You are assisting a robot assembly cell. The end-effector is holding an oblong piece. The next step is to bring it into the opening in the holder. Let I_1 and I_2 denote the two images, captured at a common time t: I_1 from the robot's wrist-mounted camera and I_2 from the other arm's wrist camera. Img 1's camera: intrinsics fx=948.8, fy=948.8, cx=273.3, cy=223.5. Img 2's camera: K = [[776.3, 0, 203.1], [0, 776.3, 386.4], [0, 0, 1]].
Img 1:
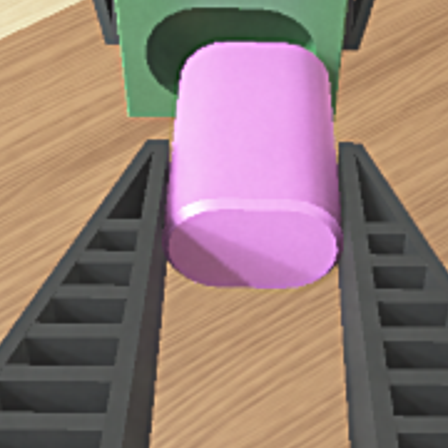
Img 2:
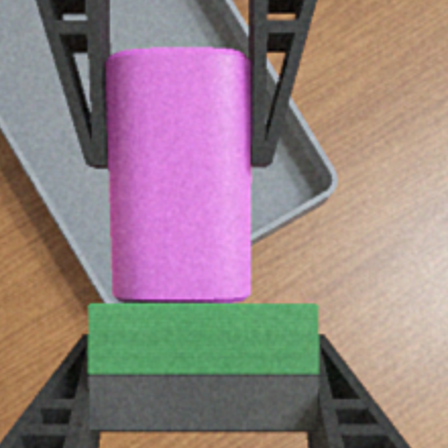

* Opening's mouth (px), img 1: x=231, y=57
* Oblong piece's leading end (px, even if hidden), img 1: x=255, y=82
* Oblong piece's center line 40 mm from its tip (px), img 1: x=253, y=217
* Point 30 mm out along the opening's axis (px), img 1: x=225, y=170
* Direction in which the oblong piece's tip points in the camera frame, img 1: [-0.01, -0.66, 0.75]
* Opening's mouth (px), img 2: x=203, y=305
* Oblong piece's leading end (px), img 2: x=181, y=300
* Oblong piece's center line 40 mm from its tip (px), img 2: x=178, y=99
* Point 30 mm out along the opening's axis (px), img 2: x=203, y=155
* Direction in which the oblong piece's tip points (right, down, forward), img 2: [0.01, 0.98, 0.22]
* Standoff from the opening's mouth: 1 mm
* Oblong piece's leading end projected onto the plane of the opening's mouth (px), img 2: x=181, y=306
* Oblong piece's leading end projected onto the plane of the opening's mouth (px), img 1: x=255, y=78

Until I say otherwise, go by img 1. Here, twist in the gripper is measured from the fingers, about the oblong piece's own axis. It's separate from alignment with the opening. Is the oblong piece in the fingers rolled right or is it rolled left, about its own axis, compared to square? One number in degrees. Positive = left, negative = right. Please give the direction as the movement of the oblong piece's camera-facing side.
0.0

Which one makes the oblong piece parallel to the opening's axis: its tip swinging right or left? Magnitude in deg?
Right, 0.2°

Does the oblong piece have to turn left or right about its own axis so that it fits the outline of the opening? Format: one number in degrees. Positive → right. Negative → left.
0.4

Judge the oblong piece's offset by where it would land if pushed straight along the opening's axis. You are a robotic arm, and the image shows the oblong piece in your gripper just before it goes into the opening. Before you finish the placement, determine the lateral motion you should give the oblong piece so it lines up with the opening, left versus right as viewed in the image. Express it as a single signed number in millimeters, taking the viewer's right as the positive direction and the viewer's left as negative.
-5 mm

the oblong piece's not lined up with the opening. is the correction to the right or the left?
to the left

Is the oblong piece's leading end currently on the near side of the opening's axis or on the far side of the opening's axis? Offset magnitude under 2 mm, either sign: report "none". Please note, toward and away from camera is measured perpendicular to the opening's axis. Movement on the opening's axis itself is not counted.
Far side

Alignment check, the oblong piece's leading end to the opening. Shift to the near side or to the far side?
Near side

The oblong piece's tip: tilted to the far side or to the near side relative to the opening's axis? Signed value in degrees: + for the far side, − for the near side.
7.7

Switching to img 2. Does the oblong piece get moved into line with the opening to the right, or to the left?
right

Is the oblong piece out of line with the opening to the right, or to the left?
left

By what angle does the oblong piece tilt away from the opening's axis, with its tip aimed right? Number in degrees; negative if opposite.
0.4
